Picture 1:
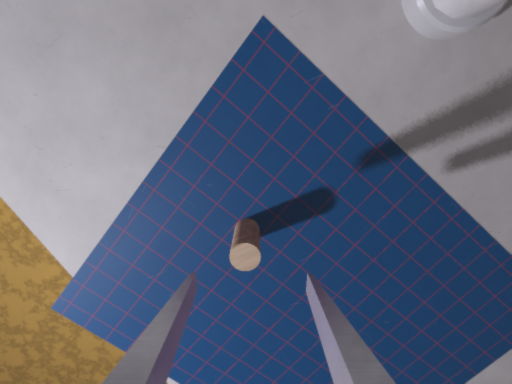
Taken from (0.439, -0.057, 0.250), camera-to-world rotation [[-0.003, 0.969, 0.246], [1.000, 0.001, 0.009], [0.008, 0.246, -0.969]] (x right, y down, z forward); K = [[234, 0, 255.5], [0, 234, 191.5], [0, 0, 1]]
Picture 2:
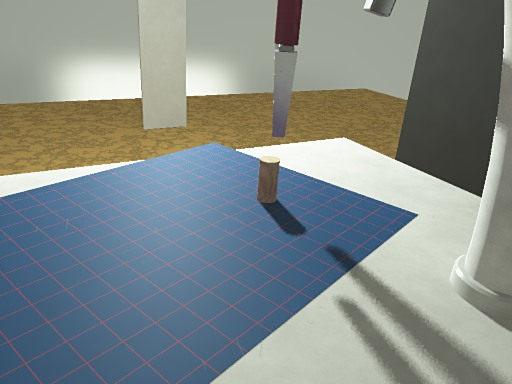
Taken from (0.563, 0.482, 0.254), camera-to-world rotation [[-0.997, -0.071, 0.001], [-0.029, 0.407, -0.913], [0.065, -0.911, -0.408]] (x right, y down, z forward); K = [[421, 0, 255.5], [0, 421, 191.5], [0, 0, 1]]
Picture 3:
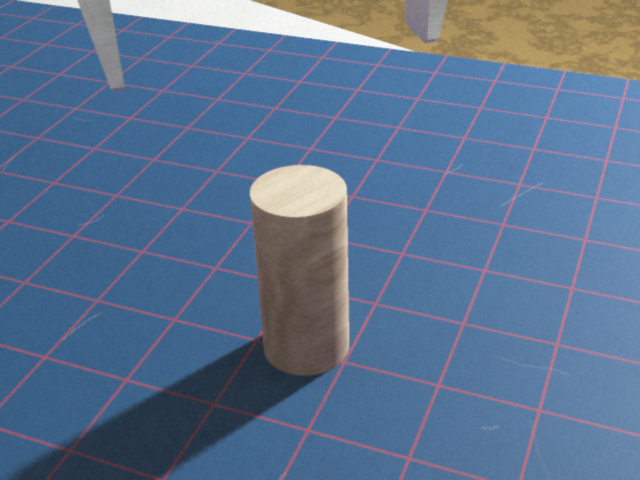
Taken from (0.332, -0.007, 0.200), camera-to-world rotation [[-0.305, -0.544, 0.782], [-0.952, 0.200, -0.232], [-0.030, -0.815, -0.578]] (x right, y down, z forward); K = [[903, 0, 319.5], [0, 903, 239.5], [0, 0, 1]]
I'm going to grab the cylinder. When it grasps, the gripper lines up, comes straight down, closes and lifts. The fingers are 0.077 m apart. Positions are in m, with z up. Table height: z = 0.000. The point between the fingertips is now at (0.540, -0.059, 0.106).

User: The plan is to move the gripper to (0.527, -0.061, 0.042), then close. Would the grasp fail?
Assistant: Yes.
